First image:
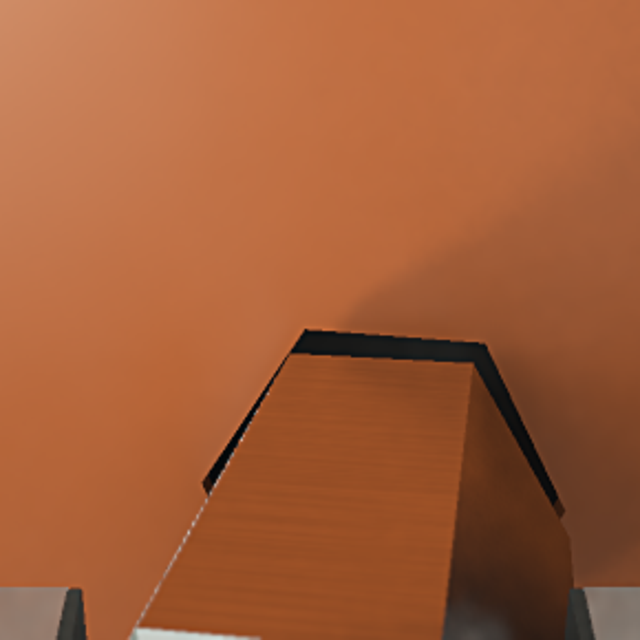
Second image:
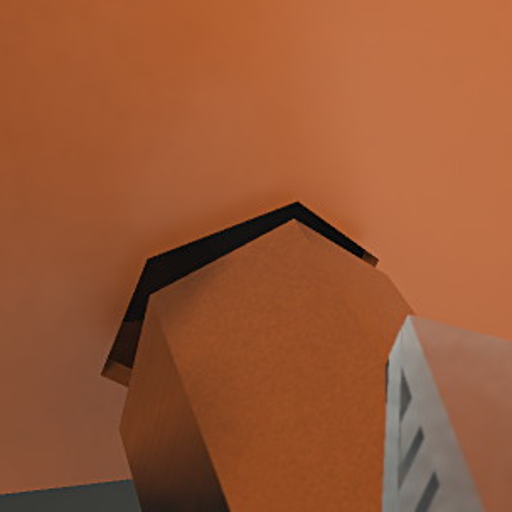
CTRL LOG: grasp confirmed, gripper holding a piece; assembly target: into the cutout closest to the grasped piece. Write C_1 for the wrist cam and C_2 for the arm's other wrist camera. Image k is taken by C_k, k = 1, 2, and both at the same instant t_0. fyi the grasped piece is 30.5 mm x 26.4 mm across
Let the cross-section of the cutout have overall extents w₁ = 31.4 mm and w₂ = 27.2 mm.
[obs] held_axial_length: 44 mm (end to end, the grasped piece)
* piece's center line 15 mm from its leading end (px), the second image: [311, 453]
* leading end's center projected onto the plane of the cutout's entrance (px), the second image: [246, 313]
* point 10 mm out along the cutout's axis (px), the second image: [273, 394]
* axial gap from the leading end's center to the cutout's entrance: 4 mm
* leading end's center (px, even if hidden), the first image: [382, 517]
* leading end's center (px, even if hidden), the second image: [256, 340]
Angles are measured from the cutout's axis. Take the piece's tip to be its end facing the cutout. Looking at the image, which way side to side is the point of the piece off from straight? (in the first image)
Right
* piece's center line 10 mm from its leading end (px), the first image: [367, 578]
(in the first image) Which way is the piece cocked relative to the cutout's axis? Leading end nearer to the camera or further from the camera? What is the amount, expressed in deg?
2° further
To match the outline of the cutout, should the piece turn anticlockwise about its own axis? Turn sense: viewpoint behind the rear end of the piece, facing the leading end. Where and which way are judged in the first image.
no
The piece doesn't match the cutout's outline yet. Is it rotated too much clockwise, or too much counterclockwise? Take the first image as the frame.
It's rotated too much counterclockwise.
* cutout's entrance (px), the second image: [246, 314]
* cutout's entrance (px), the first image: [383, 497]
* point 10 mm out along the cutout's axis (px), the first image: [389, 556]
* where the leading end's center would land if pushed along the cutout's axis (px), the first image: [380, 497]
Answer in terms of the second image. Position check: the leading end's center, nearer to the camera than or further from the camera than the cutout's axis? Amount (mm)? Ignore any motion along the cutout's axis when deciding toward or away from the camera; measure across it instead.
0 mm
